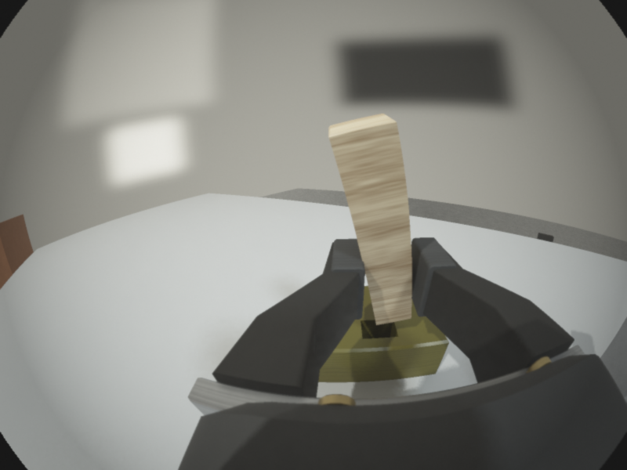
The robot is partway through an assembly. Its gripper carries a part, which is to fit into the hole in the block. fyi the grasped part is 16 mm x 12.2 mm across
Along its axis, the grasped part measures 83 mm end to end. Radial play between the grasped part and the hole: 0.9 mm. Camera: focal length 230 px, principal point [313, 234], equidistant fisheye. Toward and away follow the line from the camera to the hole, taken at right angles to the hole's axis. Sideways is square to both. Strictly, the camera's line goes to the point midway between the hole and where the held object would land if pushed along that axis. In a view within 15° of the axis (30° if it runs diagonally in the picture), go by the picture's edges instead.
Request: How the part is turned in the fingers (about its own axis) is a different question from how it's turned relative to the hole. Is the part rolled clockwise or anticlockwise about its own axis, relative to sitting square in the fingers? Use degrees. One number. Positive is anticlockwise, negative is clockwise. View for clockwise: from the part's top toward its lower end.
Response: 2
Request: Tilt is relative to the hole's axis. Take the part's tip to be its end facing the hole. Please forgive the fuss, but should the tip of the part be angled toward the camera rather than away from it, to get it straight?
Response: Yes
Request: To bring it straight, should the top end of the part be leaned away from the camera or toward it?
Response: Lean it 20 degrees away from the camera.
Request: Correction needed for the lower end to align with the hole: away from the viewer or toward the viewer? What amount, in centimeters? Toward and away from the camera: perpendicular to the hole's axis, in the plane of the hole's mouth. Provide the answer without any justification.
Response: away, 0.14 cm
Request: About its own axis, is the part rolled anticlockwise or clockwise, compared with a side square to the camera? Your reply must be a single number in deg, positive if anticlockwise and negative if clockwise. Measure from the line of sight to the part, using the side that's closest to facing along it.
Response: 4
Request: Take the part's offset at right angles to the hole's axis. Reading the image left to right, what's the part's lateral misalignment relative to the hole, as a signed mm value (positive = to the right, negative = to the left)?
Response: +5.2 mm
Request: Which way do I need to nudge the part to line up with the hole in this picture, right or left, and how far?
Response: Left, 5.2 mm
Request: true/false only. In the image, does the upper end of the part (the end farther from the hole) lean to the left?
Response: true
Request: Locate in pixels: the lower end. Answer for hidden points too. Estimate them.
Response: [391, 311]
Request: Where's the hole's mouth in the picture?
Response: [378, 328]
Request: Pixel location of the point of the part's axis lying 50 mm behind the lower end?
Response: [381, 225]
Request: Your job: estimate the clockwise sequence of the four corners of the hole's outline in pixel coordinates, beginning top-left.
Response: [360, 320], [393, 318], [398, 336], [362, 339]
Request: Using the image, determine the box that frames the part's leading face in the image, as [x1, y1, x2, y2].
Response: [375, 298, 409, 324]
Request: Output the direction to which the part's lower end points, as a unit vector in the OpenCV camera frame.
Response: [0.30, 0.77, 0.57]
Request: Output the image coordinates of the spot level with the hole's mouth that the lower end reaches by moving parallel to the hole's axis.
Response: [388, 331]
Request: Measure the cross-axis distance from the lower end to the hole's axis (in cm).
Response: 0.53 cm
